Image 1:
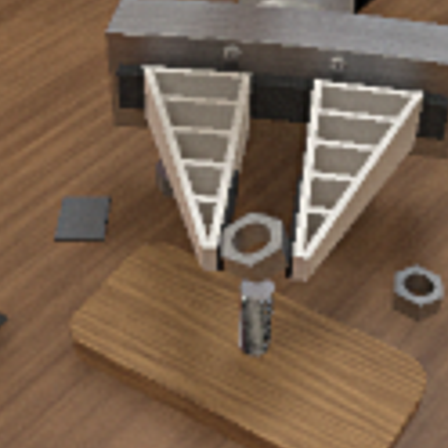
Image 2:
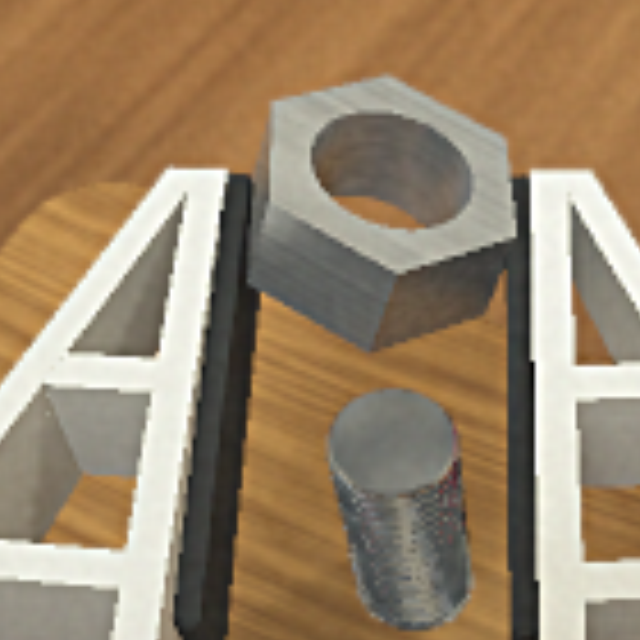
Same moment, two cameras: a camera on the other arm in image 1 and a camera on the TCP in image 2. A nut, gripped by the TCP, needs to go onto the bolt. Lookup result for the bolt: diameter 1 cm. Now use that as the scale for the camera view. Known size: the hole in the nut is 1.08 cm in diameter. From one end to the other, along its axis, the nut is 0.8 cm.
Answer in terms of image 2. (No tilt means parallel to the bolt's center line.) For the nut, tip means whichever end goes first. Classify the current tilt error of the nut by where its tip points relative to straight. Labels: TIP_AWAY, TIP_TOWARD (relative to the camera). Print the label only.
TIP_TOWARD

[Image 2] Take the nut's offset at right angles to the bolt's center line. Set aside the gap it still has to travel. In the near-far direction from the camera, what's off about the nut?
It's too far from the camera.

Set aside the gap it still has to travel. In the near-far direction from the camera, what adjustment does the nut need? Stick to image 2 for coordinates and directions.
Move it nearer the camera.

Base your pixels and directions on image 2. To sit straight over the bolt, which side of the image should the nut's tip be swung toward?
Right
